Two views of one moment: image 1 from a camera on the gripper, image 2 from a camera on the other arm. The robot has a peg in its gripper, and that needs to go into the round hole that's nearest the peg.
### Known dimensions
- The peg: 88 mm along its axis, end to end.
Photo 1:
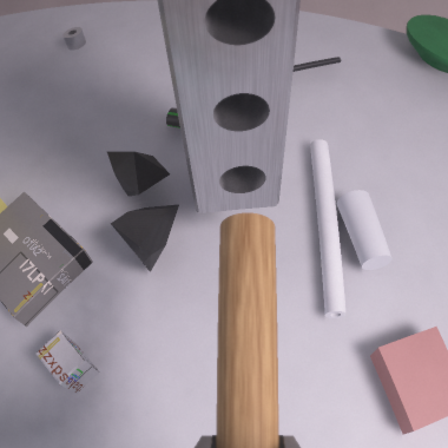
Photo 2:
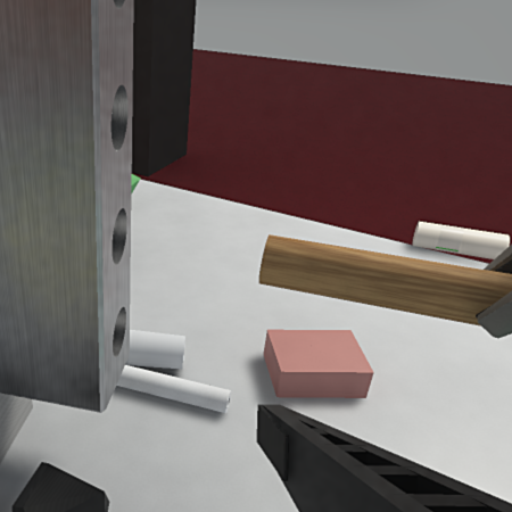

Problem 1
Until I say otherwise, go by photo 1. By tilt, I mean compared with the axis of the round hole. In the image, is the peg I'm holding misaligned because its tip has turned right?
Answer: Yes

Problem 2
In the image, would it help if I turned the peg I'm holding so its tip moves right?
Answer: No

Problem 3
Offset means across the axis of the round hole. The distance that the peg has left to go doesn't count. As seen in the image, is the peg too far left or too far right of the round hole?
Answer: Too far left

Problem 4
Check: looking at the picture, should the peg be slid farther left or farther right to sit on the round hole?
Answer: Farther right
